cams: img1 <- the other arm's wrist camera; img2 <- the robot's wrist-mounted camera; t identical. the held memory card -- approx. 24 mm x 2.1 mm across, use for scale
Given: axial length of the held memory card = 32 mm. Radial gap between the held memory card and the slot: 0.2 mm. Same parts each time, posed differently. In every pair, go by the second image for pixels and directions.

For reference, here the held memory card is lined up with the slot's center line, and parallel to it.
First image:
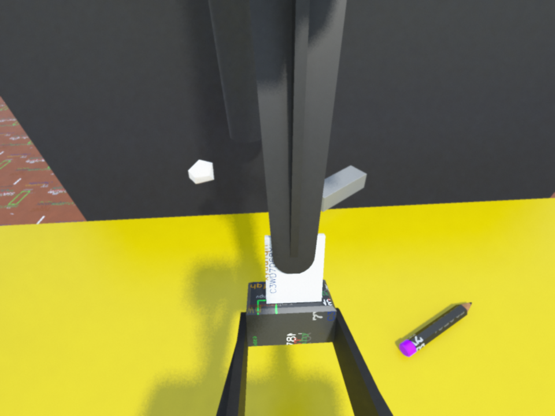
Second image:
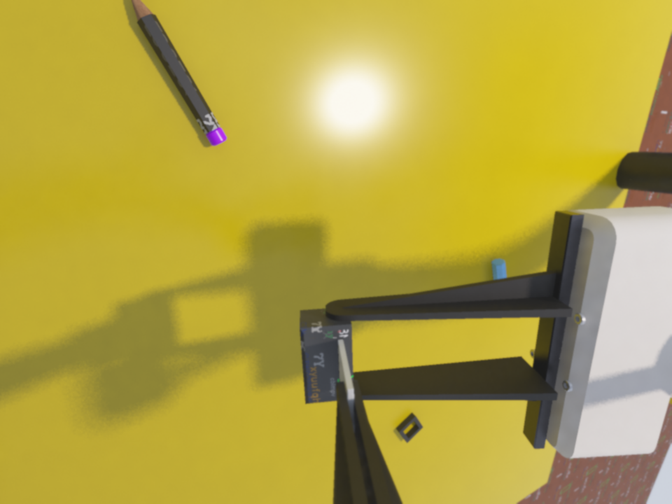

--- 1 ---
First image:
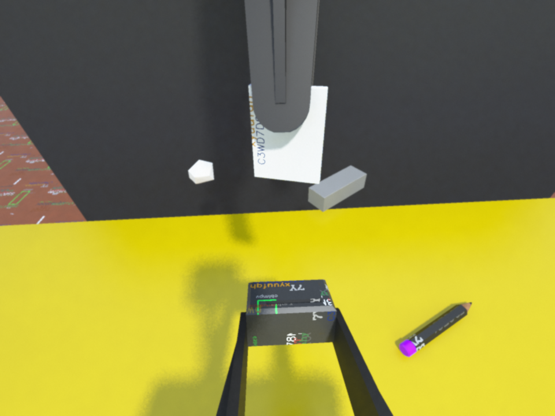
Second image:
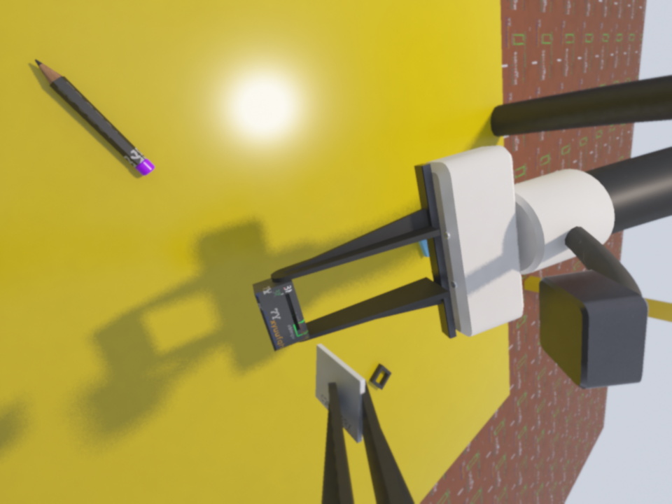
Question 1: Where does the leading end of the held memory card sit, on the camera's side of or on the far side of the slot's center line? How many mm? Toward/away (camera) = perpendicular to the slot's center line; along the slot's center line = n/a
Far side, 3.4 mm
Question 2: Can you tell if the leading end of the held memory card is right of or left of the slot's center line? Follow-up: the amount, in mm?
0.0 mm
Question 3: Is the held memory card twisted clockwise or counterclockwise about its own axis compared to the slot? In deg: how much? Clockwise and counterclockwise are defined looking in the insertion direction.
Clockwise, 18 degrees
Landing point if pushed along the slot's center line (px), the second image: (294, 317)

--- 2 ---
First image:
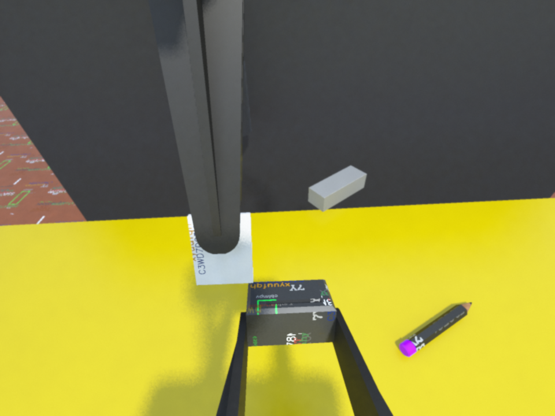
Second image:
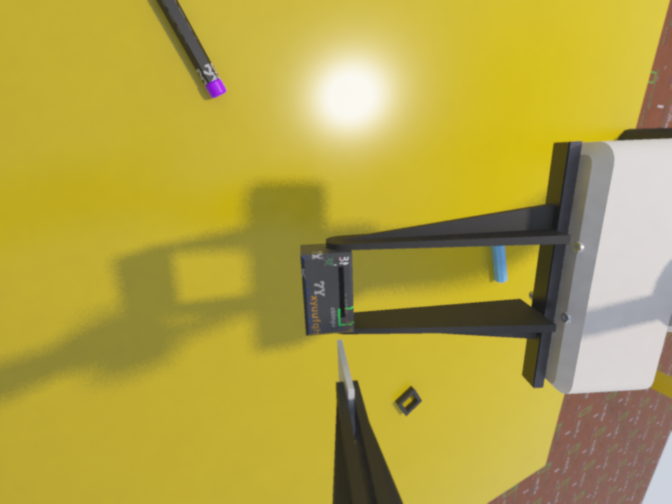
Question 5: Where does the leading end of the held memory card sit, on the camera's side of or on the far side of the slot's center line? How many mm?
Far side, 28.6 mm
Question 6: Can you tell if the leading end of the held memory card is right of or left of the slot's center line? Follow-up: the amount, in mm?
Left, 7.5 mm
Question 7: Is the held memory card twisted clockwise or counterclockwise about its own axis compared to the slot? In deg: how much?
0 degrees
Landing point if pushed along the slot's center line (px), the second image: (338, 351)

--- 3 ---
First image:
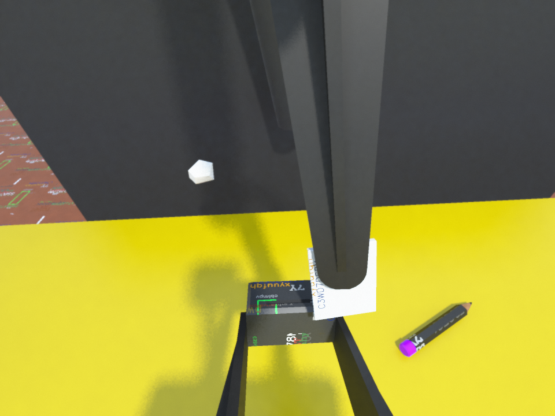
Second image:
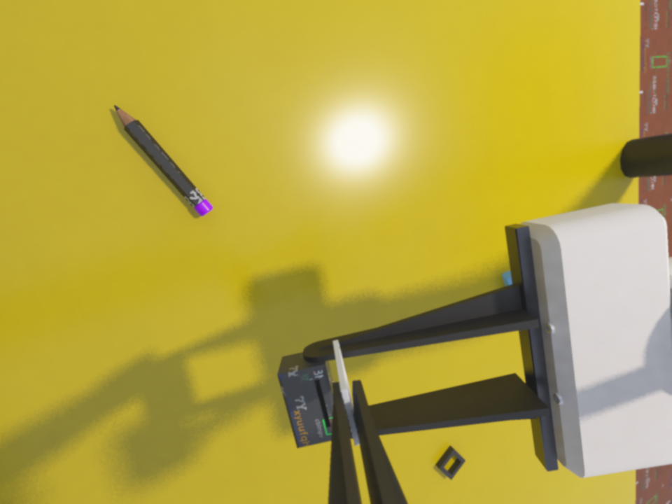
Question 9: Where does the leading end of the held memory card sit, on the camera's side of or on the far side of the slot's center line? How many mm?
Camera's side, 20.9 mm
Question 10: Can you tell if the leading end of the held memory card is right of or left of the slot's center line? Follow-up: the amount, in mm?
Right, 8.8 mm
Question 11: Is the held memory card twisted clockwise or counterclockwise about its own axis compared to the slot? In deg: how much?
0 degrees
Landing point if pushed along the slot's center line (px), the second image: (340, 360)
